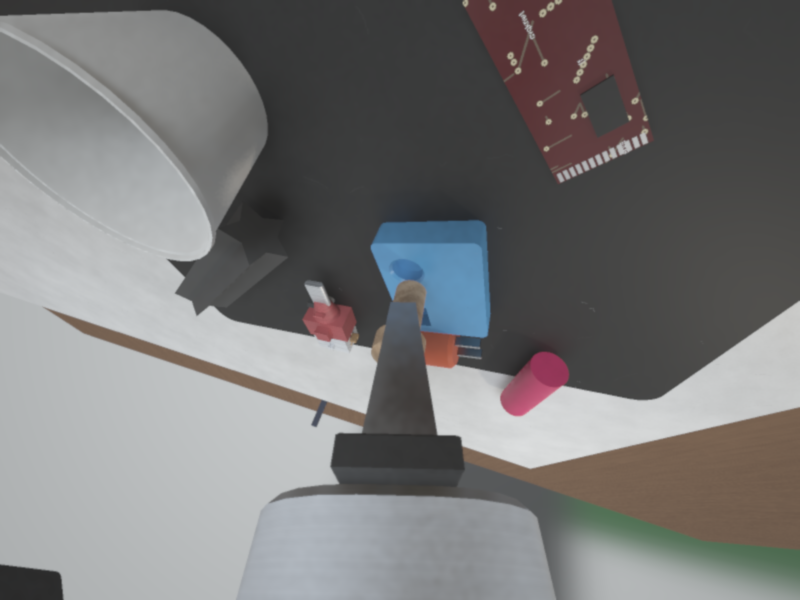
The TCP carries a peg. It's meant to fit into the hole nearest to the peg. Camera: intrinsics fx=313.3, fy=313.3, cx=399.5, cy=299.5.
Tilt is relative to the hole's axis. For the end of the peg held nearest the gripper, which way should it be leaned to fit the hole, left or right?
left

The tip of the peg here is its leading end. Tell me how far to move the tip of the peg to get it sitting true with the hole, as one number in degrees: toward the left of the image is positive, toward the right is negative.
-4.0°

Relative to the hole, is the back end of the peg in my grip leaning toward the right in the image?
Yes

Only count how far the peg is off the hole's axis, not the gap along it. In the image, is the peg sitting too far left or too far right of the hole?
Right

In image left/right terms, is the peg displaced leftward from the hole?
No

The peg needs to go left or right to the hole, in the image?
Left

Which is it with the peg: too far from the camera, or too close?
Too far from the camera, 2 mm.

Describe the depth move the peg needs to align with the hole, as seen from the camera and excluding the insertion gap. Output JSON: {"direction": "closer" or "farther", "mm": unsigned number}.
{"direction": "closer", "mm": 2}

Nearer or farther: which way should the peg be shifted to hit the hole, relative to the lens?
Nearer

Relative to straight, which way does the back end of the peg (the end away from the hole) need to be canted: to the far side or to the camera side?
Far side
